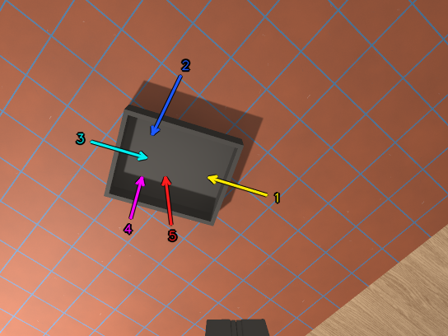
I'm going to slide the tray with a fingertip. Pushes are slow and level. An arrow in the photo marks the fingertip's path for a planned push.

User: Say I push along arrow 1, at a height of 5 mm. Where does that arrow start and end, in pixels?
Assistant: From [266, 195] to [209, 177]

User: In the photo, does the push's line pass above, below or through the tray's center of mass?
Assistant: Through it

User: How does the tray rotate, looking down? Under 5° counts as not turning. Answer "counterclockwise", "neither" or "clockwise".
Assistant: neither
